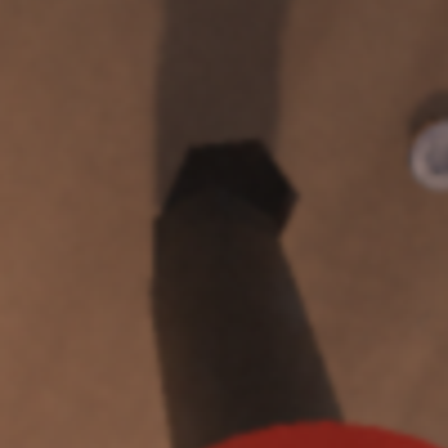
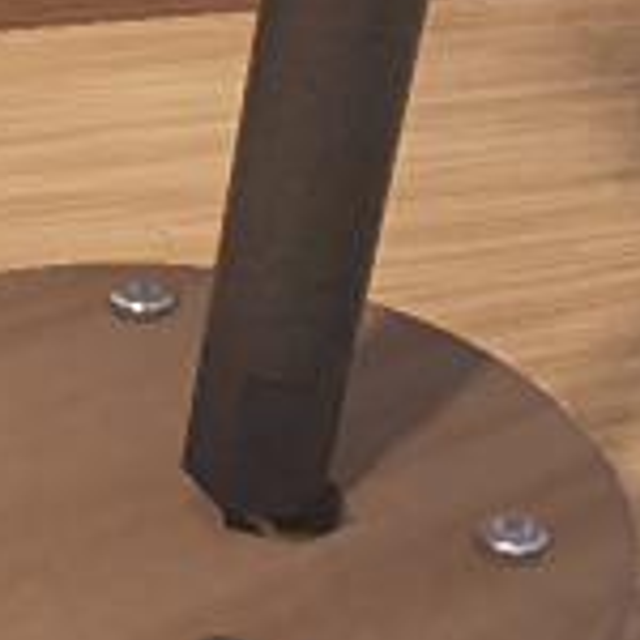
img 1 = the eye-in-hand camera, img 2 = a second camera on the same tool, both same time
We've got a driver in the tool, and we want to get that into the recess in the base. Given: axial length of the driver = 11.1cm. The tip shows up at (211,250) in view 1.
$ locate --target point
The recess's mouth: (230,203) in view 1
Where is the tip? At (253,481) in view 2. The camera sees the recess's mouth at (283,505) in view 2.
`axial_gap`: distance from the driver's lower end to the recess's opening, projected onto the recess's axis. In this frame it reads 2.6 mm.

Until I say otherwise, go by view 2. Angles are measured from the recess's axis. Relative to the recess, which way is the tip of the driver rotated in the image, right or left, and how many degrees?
Left, 3.9 degrees
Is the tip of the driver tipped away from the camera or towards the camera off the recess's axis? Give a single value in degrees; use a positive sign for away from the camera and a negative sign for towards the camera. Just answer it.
4.4
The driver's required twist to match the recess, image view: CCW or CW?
CW
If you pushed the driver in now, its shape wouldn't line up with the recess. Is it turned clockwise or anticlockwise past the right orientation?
It's turned anticlockwise past it.
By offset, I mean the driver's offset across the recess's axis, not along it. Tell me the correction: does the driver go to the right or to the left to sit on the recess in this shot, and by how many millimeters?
To the right, 2 millimeters
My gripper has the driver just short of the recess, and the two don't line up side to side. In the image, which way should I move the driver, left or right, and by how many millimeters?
Right, 2 mm
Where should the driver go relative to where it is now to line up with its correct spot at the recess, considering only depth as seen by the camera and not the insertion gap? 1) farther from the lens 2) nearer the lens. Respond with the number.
1
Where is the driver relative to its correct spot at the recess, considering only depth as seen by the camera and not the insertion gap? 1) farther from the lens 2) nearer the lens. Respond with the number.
2
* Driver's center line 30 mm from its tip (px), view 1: (247,399)
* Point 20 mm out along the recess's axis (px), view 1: (222,273)
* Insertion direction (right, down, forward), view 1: [0.09, -0.41, 0.91]
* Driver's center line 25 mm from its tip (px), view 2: (324,103)
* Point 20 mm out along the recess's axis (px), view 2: (317,201)
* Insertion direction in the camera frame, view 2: [-0.11, 0.88, 0.46]
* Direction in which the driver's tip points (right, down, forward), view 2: [-0.18, 0.84, 0.52]
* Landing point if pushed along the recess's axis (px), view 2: (249,518)
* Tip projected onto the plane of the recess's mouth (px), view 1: (212,241)
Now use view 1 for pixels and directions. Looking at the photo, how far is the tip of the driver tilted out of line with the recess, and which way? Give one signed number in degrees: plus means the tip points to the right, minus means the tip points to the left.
-5.3°
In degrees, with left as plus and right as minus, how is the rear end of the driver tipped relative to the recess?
-5.3°
